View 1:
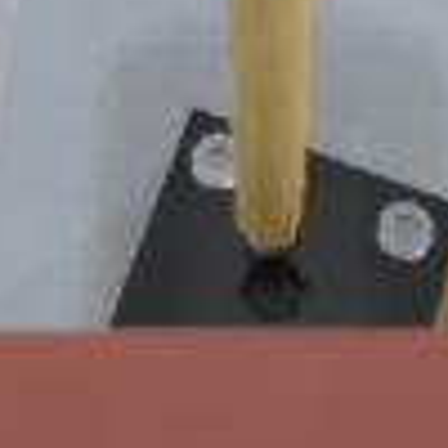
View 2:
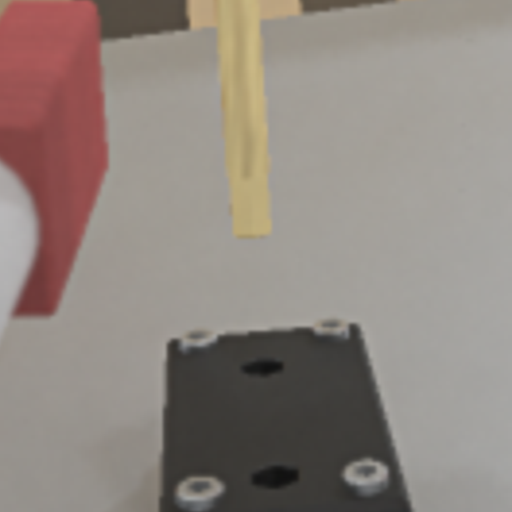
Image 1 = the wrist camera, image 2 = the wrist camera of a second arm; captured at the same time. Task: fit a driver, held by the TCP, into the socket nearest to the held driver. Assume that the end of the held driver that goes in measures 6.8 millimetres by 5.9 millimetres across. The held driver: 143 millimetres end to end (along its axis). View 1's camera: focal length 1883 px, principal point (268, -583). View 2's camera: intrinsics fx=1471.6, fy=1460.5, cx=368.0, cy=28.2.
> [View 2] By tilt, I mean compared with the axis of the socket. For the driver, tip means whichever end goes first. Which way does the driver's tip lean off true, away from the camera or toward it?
Toward

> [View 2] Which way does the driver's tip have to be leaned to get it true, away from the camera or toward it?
Away

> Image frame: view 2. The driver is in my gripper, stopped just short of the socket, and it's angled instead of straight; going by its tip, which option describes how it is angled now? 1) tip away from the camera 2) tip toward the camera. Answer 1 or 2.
2

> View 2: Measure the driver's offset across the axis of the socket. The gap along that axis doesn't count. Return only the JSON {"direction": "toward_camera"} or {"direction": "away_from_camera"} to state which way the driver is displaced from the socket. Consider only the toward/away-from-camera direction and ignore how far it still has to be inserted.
{"direction": "away_from_camera"}
